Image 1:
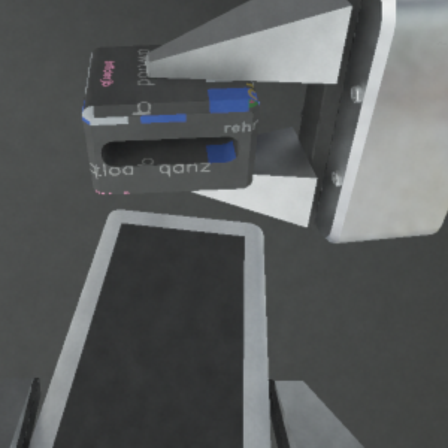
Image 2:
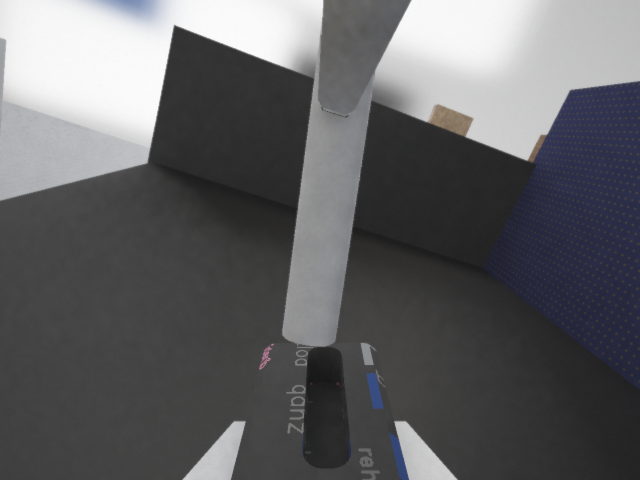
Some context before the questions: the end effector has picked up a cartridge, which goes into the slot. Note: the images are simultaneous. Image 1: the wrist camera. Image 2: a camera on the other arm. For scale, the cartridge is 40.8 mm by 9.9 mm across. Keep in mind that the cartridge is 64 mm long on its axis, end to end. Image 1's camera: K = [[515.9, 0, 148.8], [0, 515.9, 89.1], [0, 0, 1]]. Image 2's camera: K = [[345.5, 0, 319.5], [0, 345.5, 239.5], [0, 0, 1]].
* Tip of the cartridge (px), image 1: [183, 230]
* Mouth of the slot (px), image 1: [170, 152]
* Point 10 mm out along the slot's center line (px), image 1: [171, 176]
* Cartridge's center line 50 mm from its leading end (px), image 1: [153, 428]
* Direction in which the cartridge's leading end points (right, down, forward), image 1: [0.17, -0.47, 0.87]
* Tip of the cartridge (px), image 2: [311, 307]
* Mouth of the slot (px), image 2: [325, 394]
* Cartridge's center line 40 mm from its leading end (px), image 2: [336, 130]
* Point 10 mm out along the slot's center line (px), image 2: [325, 361]
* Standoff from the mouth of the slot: 26.5 mm
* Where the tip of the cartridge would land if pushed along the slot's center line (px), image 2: [312, 400]
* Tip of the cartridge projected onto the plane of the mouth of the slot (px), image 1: [178, 159]
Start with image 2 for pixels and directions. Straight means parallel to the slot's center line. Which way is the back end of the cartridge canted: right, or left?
It's canted right.
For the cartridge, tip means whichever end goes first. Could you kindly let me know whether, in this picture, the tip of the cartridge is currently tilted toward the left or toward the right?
The tip is tilted toward the left.
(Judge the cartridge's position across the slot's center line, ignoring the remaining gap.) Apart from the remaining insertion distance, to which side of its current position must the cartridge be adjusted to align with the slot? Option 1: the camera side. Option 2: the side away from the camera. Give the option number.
2
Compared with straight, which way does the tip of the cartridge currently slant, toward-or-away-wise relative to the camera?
Toward the camera
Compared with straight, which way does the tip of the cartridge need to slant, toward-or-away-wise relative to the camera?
Away from the camera
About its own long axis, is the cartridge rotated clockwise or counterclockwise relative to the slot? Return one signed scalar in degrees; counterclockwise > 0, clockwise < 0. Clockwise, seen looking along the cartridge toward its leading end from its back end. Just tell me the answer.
-1
